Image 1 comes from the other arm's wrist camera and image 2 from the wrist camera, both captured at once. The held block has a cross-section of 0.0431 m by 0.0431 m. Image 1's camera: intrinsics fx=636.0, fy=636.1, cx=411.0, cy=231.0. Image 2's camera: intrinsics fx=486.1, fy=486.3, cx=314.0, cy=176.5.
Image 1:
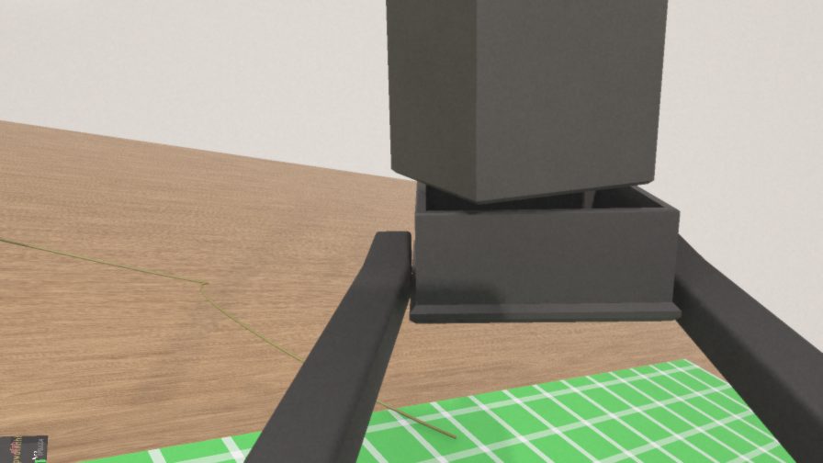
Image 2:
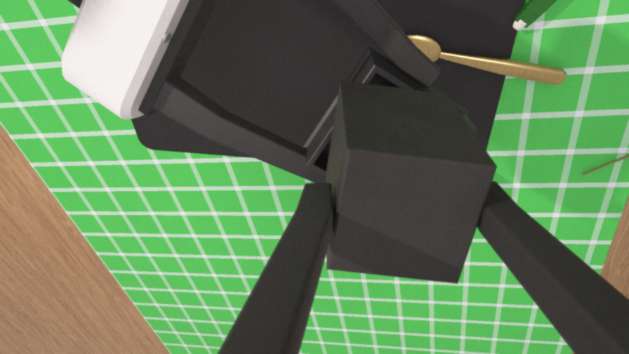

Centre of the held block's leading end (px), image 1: (512, 178)
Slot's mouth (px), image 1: (526, 186)
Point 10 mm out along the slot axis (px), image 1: (527, 145)
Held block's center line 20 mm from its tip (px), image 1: (514, 89)
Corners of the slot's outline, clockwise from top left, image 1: (425, 171), (601, 168), (665, 207), (425, 211)
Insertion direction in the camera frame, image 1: [0.02, 0.97, 0.26]
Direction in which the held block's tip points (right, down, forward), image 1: [0.02, 0.97, 0.26]
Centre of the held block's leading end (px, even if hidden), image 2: (383, 135)
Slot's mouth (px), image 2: (389, 148)
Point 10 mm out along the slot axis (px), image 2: (392, 158)
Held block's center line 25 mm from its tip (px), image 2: (390, 161)
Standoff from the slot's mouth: 0.0035 m
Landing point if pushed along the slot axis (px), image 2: (382, 132)
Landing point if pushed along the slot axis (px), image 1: (512, 192)
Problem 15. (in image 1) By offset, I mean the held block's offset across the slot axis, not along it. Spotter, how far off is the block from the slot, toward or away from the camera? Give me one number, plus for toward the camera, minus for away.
+7.8 mm
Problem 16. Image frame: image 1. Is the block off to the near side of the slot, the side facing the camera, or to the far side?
near
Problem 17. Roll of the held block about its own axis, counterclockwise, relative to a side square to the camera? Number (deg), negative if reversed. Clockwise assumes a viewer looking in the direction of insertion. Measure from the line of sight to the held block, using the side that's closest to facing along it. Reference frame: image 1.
32
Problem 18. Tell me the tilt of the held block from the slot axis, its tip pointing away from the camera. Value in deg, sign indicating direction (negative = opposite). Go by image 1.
0
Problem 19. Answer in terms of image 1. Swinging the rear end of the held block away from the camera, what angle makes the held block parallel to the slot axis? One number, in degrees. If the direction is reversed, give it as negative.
0
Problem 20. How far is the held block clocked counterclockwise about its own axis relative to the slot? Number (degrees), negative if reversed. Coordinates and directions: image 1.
25
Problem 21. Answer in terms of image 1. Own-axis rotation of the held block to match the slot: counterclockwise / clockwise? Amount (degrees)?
25° clockwise
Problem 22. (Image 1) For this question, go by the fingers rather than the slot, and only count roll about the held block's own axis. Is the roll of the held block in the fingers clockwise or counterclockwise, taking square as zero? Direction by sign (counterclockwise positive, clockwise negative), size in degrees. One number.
-8
